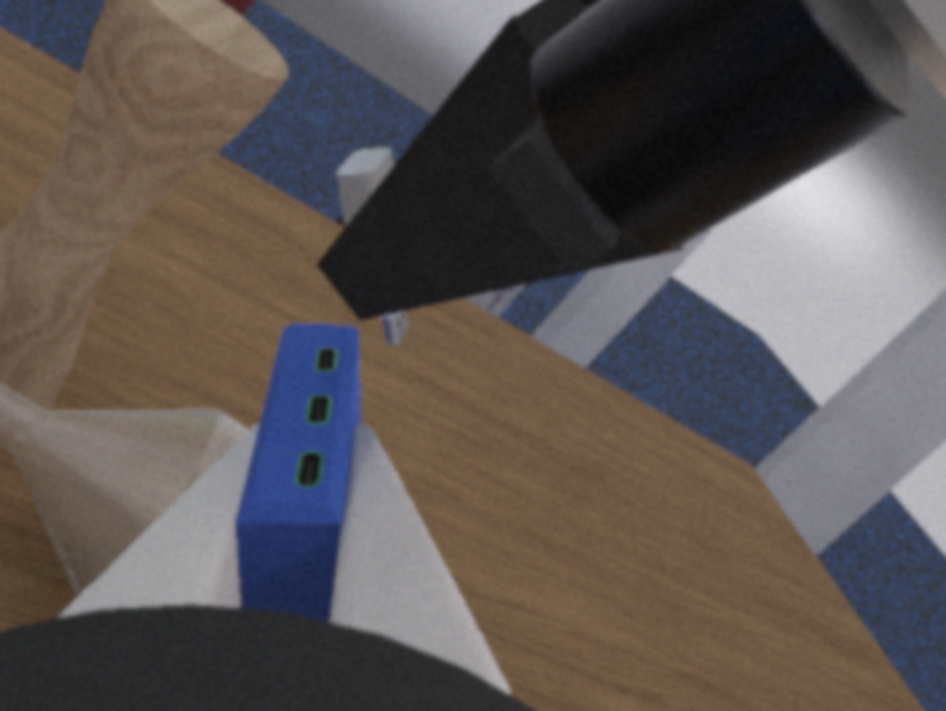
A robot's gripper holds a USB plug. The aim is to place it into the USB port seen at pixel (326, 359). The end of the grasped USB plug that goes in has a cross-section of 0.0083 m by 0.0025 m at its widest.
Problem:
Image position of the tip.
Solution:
(398, 335)
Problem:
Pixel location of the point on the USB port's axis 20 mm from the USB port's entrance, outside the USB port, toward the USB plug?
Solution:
(323, 255)
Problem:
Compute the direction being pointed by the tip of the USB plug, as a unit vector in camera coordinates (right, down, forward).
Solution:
[0.18, 0.90, 0.39]
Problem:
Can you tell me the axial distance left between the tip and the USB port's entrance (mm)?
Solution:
1.7 mm
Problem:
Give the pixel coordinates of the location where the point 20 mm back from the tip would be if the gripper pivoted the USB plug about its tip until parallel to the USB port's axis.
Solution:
(398, 232)
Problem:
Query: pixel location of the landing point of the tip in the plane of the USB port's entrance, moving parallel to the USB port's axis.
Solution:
(397, 343)
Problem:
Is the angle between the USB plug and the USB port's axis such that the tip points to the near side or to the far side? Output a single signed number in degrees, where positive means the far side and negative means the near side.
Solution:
0.1
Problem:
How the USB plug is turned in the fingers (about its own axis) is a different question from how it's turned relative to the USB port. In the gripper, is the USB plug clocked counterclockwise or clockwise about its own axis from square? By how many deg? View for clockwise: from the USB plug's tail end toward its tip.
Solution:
Counterclockwise, 9.2°
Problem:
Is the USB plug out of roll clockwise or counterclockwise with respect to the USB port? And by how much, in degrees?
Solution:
Clockwise, 13.4°
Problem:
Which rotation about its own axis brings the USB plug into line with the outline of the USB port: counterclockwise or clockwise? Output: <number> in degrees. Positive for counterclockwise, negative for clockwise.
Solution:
13.4
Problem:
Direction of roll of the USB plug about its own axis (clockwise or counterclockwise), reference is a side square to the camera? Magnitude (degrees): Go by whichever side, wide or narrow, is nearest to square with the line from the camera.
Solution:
Clockwise, 18.8°
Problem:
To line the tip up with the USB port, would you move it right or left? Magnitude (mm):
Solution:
Left, 12.9 mm
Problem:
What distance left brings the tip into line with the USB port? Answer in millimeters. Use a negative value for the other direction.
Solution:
12.9
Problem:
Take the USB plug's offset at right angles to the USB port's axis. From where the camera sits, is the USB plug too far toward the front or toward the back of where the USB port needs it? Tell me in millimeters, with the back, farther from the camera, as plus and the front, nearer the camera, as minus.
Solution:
+5.8 mm
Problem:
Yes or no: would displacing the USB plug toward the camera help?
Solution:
Yes
